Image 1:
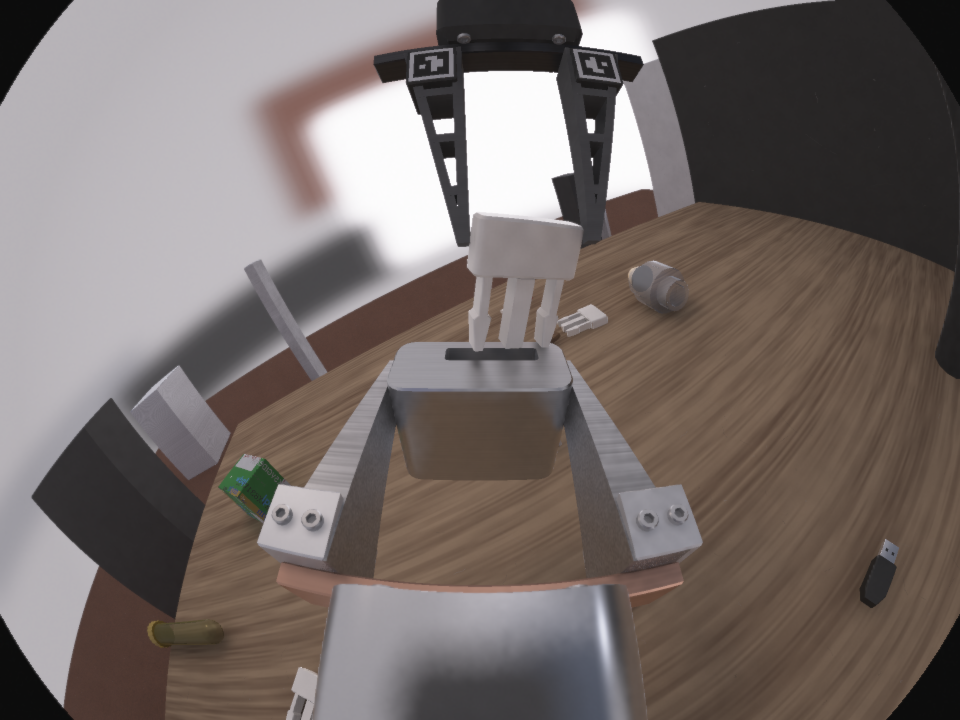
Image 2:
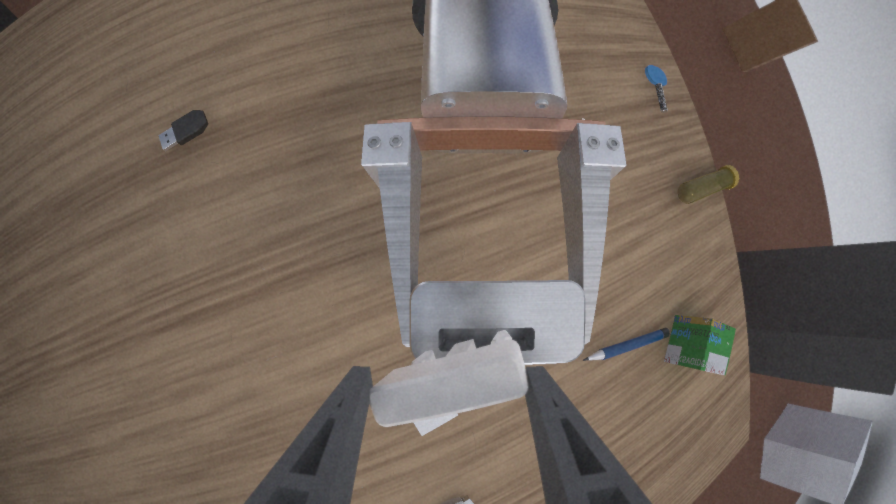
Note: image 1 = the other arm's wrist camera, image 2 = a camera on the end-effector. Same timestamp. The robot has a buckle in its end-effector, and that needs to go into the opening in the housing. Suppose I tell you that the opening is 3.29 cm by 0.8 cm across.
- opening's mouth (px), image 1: (491, 353)
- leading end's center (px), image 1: (509, 344)
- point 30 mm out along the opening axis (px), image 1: (493, 273)
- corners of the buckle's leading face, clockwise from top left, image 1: (468, 340), (540, 337), (549, 347), (474, 351)
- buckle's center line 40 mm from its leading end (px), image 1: (528, 234)
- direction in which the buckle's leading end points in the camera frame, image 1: [-0.11, 0.84, 0.53]
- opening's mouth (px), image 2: (487, 339)
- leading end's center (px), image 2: (467, 351)
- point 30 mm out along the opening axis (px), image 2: (492, 357)
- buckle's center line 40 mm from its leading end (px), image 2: (447, 388)
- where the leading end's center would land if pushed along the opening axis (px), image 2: (467, 350)
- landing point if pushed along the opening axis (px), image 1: (509, 348)
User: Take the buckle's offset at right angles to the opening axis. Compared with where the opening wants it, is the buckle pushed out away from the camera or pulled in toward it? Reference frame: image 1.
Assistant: Pushed out
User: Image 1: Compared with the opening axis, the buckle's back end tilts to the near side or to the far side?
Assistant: far side
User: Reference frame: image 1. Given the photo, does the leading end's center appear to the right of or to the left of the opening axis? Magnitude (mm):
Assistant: right, 6 mm
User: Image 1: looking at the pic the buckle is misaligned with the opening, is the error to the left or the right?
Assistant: to the right
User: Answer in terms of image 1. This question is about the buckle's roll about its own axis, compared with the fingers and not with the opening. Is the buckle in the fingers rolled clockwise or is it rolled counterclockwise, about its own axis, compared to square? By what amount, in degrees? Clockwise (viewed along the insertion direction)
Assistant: counterclockwise, 17 degrees
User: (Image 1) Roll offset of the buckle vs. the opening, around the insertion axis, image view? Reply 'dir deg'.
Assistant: ccw 17
